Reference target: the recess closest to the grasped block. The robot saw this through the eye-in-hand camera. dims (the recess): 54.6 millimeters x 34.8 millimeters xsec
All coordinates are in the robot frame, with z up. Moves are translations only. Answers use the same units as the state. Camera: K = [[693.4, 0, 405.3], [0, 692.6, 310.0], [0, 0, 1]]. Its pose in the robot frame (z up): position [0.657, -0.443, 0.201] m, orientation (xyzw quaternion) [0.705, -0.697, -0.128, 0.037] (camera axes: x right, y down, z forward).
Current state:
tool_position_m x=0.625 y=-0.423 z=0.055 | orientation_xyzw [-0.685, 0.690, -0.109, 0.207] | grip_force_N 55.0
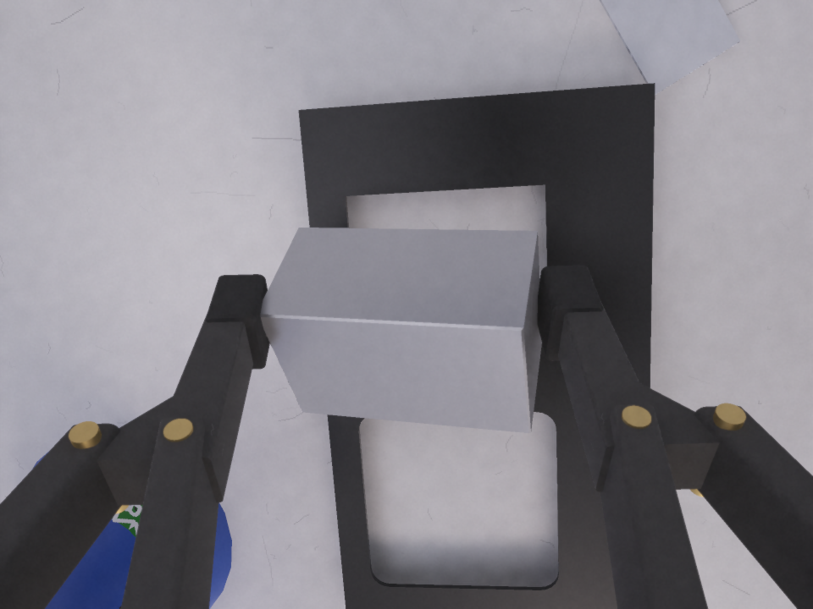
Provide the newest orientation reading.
[-0.685, 0.690, -0.109, 0.207]

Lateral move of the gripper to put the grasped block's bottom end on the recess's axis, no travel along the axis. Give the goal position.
x=0.627 y=-0.426 z=0.055

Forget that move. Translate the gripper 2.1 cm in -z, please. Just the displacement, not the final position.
x=0.000 y=0.000 z=-0.021
